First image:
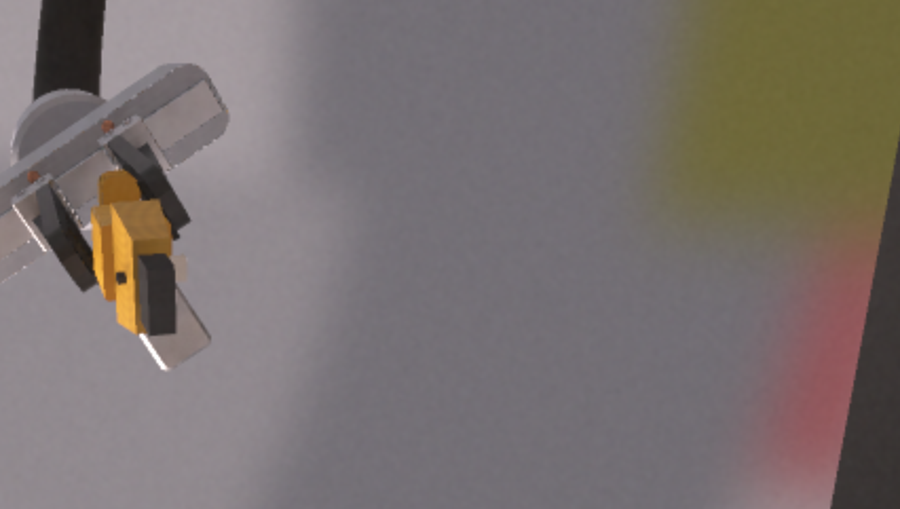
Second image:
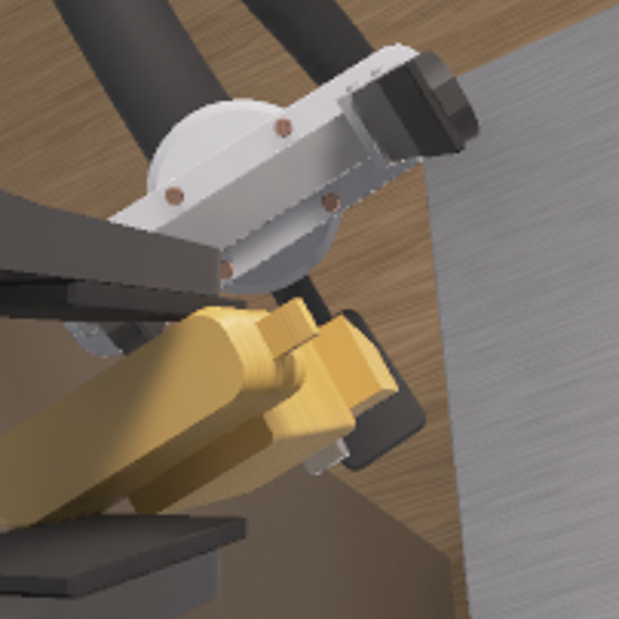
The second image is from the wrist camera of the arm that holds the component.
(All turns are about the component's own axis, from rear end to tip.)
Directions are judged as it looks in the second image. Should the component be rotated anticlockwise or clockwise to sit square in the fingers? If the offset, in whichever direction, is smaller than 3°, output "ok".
clockwise
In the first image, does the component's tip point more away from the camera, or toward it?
toward
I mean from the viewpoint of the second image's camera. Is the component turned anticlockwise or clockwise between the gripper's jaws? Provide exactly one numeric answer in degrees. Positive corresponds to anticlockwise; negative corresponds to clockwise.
+30.2
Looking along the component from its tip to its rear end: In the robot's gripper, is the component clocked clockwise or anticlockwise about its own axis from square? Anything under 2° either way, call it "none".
clockwise
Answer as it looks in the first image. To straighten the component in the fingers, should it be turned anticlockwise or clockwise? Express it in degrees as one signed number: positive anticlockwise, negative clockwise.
+30.2
